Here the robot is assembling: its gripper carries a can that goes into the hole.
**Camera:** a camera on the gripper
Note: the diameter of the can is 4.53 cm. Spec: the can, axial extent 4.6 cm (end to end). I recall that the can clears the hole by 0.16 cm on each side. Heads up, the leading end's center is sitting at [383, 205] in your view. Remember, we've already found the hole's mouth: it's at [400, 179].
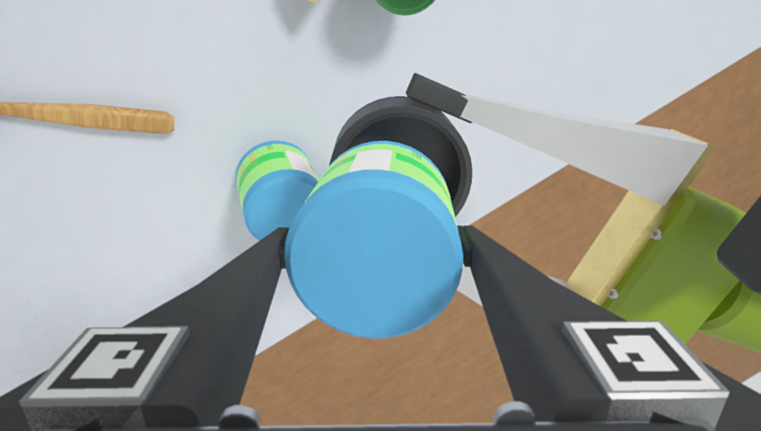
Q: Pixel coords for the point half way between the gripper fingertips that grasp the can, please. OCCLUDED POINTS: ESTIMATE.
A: [375, 234]
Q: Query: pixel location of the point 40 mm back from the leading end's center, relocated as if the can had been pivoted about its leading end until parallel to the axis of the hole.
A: [386, 263]
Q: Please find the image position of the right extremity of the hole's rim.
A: [461, 172]
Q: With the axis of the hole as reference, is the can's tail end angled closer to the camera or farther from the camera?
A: Closer
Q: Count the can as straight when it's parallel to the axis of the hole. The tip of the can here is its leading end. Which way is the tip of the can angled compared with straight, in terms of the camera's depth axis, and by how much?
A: Away from the camera, 3°
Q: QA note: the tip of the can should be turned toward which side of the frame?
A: Left
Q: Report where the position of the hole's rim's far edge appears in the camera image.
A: [405, 233]
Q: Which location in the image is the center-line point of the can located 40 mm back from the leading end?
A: [374, 256]
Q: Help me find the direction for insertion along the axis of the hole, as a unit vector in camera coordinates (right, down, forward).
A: [-0.01, -0.40, 0.91]
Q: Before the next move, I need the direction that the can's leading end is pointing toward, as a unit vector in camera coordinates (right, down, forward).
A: [0.06, -0.35, 0.93]
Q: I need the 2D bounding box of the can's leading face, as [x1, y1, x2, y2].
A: [323, 145, 443, 259]
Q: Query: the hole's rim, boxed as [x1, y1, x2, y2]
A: [339, 117, 461, 233]
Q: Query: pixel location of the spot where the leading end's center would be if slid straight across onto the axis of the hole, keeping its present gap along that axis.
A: [404, 204]
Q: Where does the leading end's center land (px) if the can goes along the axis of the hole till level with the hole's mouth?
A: [381, 179]
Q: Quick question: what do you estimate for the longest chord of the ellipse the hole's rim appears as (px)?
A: 122 px
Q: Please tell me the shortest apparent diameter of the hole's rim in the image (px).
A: 115 px
